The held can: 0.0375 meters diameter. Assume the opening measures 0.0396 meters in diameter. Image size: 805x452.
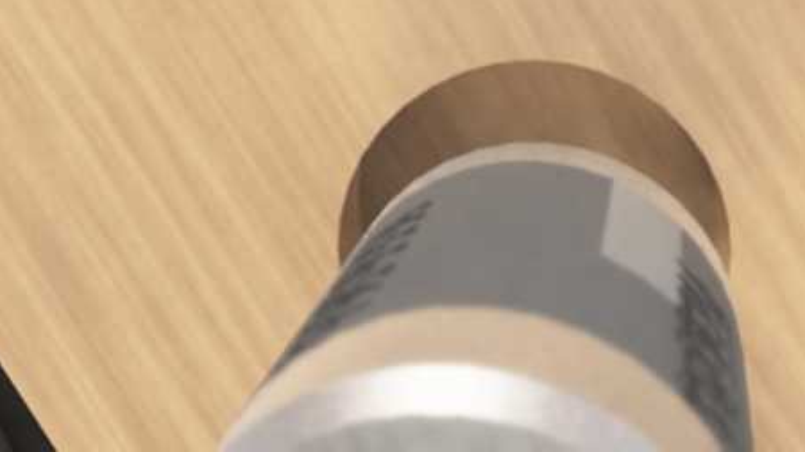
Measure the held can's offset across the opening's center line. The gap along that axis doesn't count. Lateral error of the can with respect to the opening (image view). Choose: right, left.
Right
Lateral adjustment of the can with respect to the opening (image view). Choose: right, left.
Left
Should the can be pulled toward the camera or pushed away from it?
pulled
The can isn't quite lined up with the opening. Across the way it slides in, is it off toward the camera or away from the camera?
away
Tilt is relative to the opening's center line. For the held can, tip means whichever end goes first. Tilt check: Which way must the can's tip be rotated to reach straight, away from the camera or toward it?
The tip must be rotated 3° toward the camera.
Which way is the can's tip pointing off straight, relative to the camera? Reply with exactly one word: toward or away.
away
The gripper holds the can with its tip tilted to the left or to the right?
The tip is tilted to the right.
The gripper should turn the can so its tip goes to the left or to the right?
So the tip goes to the left.
